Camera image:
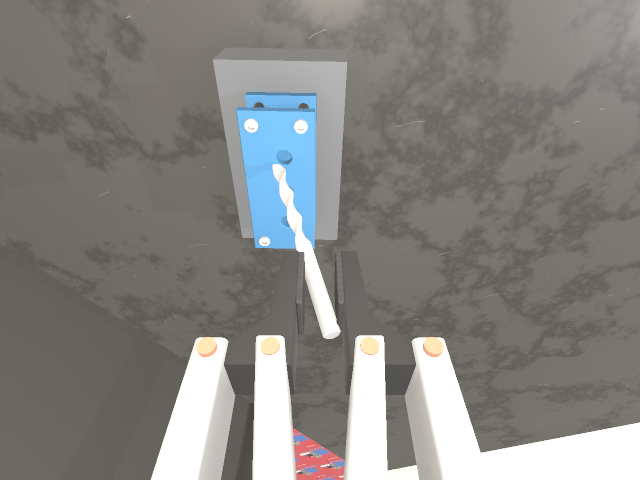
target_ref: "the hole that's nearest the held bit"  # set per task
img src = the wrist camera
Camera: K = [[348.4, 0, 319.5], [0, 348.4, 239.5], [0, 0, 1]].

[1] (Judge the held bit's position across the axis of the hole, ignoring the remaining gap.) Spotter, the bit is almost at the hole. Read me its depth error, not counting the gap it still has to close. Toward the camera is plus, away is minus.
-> -4.1 mm

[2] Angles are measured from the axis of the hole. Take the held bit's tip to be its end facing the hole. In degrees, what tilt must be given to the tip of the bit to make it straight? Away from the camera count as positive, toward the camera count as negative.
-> +7°
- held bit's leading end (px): [278, 166]
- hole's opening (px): [283, 158]
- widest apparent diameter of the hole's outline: 16 px
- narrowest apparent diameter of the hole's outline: 14 px
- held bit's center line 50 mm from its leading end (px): [307, 258]
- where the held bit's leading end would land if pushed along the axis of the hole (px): [278, 165]
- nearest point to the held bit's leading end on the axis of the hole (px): [283, 159]
